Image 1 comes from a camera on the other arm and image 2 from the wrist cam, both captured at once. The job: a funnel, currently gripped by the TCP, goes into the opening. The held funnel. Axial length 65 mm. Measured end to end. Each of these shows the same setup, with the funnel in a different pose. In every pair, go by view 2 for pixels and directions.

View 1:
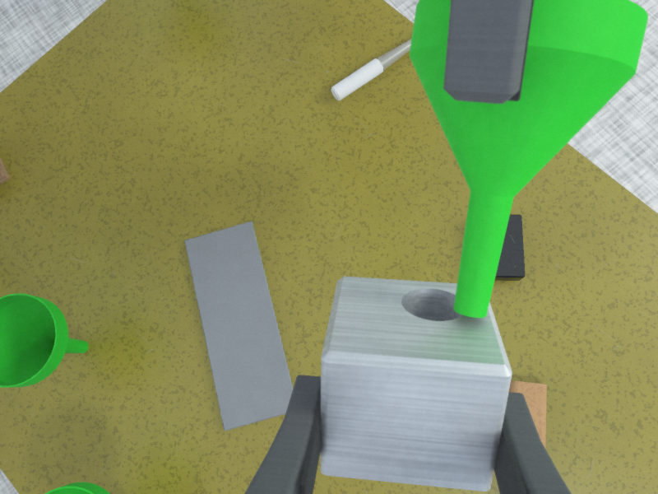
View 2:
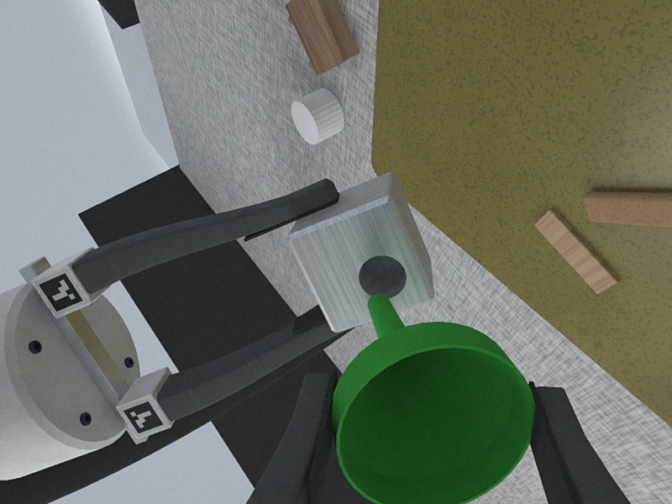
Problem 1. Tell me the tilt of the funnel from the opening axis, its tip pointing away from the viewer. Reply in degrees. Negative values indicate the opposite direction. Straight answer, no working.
2
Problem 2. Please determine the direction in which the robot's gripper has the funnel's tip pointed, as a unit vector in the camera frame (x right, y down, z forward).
[-0.13, -0.36, 0.93]
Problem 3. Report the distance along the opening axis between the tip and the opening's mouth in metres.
0.0011 m

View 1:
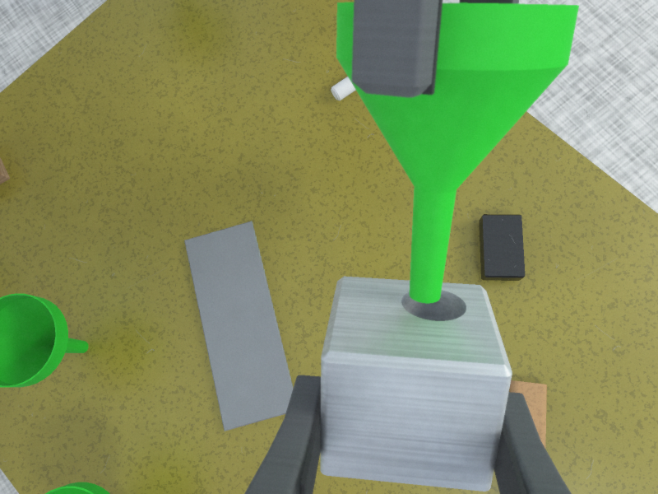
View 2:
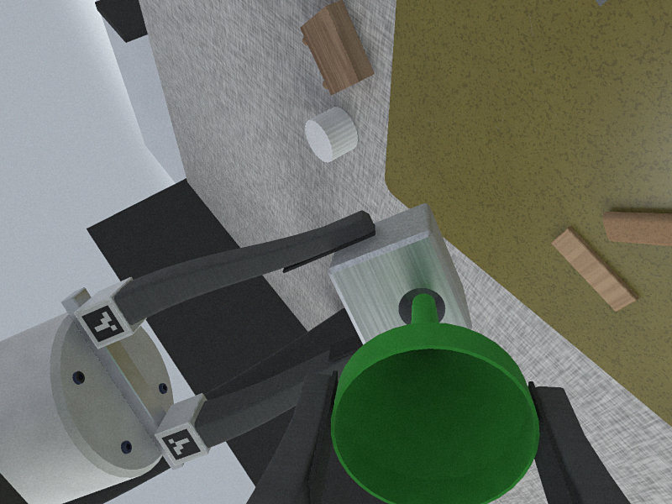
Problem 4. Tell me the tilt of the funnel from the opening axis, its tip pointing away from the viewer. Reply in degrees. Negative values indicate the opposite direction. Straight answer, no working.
0
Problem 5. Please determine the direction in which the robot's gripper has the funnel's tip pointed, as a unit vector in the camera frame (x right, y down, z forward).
[0.12, -0.36, 0.93]
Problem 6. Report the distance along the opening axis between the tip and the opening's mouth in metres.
0.0013 m
